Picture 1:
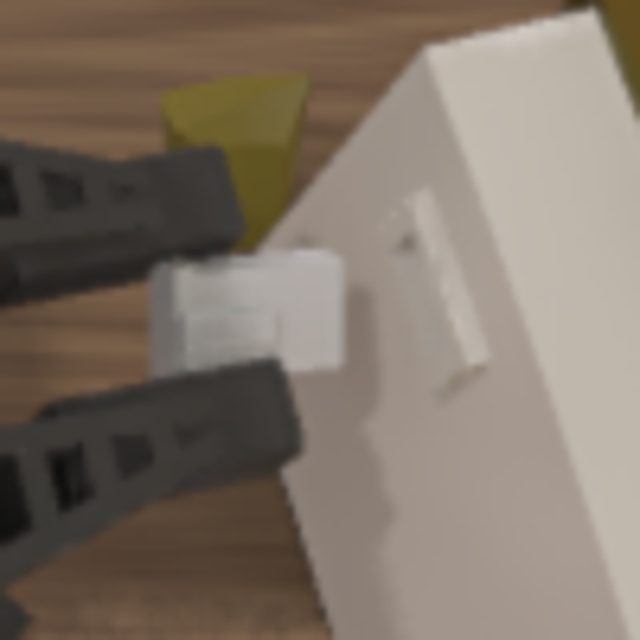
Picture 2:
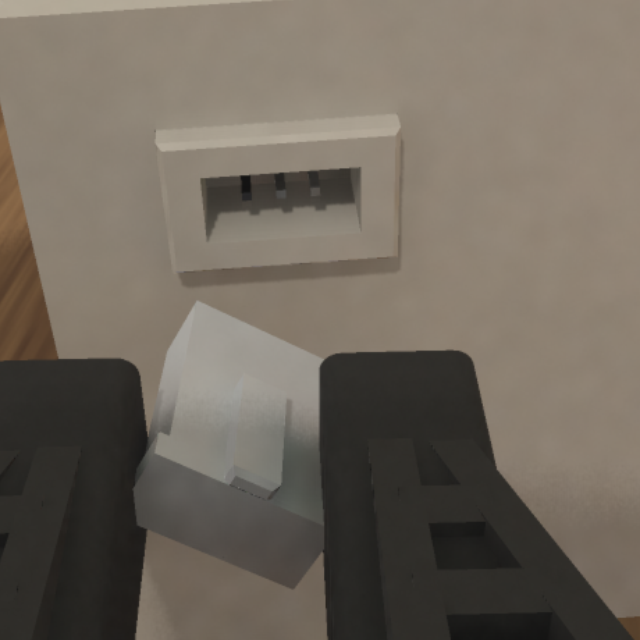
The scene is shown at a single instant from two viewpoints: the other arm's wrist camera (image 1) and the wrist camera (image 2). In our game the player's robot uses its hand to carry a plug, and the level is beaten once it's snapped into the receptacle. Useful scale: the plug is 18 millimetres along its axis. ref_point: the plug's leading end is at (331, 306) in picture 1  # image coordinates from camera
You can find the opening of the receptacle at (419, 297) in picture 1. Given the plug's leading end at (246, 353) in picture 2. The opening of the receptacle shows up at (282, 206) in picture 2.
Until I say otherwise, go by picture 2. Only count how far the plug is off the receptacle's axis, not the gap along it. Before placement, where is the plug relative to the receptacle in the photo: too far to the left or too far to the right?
It's too far to the left.
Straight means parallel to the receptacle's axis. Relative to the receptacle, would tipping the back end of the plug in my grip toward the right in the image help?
Yes
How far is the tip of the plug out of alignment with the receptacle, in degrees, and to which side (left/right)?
5 degrees, right
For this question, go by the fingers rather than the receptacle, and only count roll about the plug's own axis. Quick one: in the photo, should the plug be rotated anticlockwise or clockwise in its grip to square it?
It should be rotated anticlockwise in its grip.
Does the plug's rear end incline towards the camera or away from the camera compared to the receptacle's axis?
Towards
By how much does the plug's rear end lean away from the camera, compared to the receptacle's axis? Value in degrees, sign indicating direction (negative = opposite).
-9
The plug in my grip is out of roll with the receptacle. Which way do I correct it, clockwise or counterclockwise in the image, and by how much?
Counterclockwise, by 31°.
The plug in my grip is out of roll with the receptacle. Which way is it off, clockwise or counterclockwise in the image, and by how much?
Clockwise, by 31°.
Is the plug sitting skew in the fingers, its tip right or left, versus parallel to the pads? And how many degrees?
Right, 3°
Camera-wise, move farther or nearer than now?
Nearer
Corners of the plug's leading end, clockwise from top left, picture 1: (319, 248), (345, 258), (343, 365), (318, 354)
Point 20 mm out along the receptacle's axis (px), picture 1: (225, 348)
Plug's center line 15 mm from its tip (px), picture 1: (193, 322)
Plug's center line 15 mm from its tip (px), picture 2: (230, 489)
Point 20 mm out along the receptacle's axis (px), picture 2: (302, 406)
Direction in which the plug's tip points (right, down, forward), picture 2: [0.03, -0.49, 0.87]
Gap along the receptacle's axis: 5 mm
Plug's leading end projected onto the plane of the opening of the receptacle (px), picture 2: (244, 309)
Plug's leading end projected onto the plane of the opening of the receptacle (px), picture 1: (377, 294)
